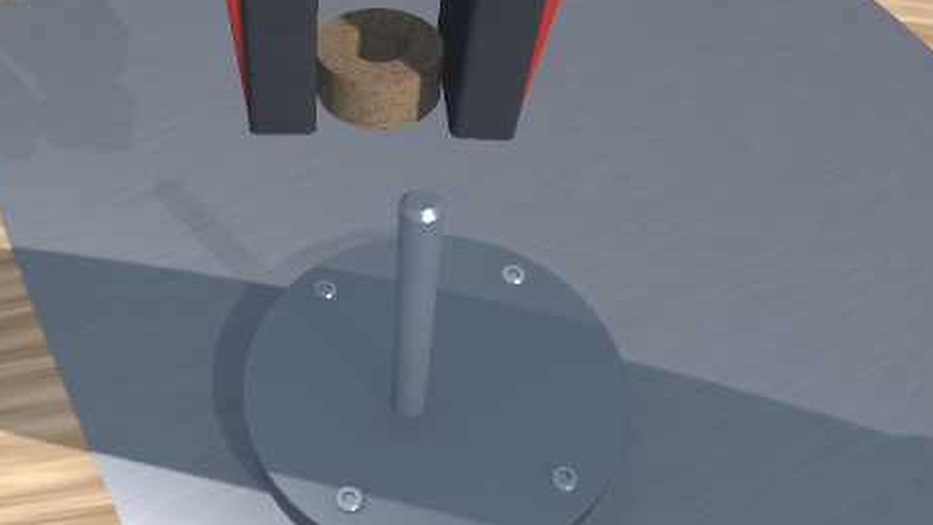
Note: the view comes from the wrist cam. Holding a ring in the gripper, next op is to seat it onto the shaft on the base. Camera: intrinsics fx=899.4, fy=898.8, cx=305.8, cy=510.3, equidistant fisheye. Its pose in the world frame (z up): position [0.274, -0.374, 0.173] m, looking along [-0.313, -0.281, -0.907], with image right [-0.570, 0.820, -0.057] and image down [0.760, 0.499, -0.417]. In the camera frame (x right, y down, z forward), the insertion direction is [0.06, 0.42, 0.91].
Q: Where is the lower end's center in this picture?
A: x=379, y=90
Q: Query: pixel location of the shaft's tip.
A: x=421, y=200
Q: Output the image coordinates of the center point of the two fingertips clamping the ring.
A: x=379, y=84
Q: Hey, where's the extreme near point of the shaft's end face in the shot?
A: x=421, y=210
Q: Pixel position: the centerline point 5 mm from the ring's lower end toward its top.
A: x=379, y=62
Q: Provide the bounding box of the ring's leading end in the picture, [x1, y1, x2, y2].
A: [317, 53, 440, 130]
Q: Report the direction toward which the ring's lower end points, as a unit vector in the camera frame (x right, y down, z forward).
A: [0.06, 0.38, 0.92]
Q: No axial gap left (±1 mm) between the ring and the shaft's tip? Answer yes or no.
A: No
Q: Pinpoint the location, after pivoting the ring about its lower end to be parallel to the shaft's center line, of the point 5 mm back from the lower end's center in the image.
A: x=379, y=61
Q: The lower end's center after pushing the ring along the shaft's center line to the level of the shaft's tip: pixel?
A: x=378, y=202
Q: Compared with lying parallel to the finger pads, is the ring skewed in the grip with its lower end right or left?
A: Right
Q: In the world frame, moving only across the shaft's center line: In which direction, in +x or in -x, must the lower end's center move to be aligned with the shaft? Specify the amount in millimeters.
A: -x, 4 mm
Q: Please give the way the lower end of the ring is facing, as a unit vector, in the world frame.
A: [-0.03, -0.02, -1.00]
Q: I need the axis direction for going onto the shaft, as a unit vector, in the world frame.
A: [0.00, 0.00, -1.00]
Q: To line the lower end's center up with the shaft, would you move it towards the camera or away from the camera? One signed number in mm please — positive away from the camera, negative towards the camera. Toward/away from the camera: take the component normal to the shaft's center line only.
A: 1
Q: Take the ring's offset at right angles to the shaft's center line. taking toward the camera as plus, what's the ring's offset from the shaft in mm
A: +1 mm
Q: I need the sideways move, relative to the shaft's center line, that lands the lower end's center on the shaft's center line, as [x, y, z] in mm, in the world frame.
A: [-4.1, 5.3, 0.0]
